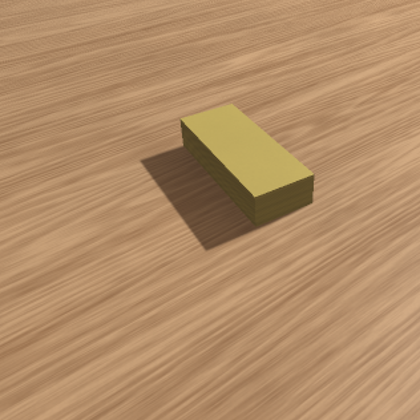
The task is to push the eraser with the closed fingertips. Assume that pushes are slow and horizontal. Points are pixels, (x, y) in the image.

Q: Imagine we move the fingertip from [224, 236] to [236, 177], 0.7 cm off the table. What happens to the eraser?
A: It slides, and turns counterclockwise by about 15° (seen from above).
